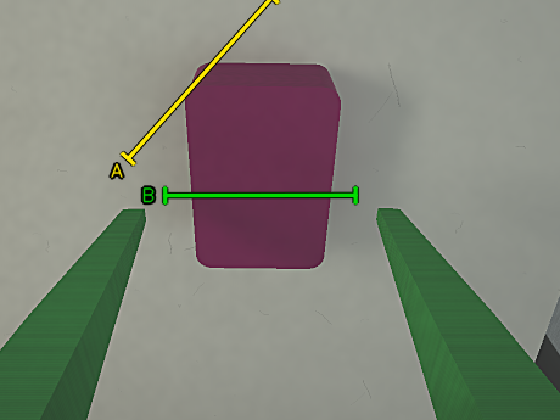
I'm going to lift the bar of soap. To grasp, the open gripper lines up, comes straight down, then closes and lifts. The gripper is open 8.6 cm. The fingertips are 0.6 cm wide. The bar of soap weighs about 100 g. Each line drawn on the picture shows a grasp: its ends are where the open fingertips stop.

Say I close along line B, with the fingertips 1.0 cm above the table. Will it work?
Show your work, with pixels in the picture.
Open fingertips: (165, 195) and (355, 195)
Way in: clear.
The fingers overlap it by 1.5 cm from their tips.
Width at the pads: 5.6 cm
Once gripped, the pads press on it head-on.
Weight: about 100 g
Center of mass: (261, 170), 1.5 cm horizontally from the middle of where it's gripped
The pads can hold that.
Answer: Yes
